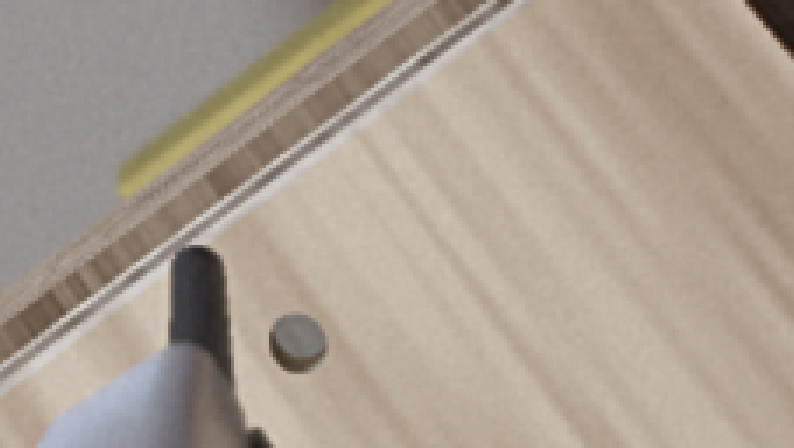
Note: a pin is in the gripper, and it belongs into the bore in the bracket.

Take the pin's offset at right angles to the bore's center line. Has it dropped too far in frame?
No
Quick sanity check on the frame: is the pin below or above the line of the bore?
Above
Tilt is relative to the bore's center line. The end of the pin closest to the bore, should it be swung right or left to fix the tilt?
It should be swung right.
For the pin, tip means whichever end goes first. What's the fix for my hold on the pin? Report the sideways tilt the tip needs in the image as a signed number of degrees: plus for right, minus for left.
7°
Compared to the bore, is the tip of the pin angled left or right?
Left.
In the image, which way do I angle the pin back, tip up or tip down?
Tip down
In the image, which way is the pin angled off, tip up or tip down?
Tip up
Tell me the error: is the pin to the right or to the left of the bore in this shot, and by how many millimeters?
To the left, 6.1 millimeters
